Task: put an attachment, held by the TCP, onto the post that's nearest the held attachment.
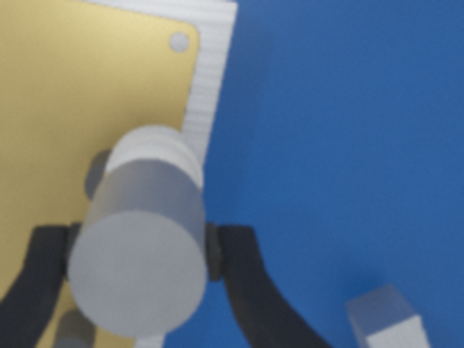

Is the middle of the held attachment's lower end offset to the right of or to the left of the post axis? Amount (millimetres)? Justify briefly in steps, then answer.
Leading end at (155, 171), post at (106, 186)
Gap along the axis ≈ 11.1 mm
Pushed straight on, it lands at (154, 162)
Its miss has a component of 48.3 px to the right
Scale that way ≈ 4.22 px/mm
Offset = 48.3 / 4.22 = 11.4 mm
Final answer: Right, 11.4 mm

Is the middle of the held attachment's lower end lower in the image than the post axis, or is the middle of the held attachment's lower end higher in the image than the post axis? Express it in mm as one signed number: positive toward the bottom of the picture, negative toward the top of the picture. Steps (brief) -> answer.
Leading end at (155, 171), post at (106, 186)
Gap along the axis ≈ 11.1 mm
Pushed straight on, it lands at (154, 162)
Its miss has a component of 23.6 px toward the top of the picture
Scale that way ≈ 4.13 px/mm
Offset = 23.6 / 4.13 = 5.7 mm
Final answer: -5.7

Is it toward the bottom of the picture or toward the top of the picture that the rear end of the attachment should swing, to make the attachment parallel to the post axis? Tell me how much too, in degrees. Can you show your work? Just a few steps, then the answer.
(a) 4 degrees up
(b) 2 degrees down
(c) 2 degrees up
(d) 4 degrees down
Leading end at (155, 171)
50 mm back along its center line: (142, 243)
If it were straight, that would be at (158, 224)
The difference has a component of 19.9 px toward the bottom of the picture
At about 5.6 px/mm, that's 19.9 / 5.6 = 3.6 mm
Its rear end leans asin(3.6 / 50) = 4° that way, so its leading end points toward the top of the picture
Final answer: a
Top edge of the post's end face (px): (106, 163)
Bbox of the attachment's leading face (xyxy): [108, 125, 201, 215]
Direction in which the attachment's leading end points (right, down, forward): [0.06, -0.11, 0.99]
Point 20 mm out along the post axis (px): (102, 204)
